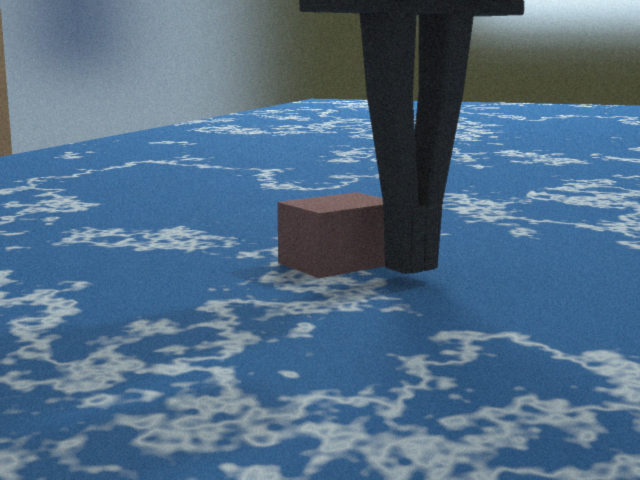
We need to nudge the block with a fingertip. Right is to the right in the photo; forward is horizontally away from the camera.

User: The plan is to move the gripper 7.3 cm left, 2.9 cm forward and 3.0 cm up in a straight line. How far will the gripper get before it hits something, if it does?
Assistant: About 2.2 cm
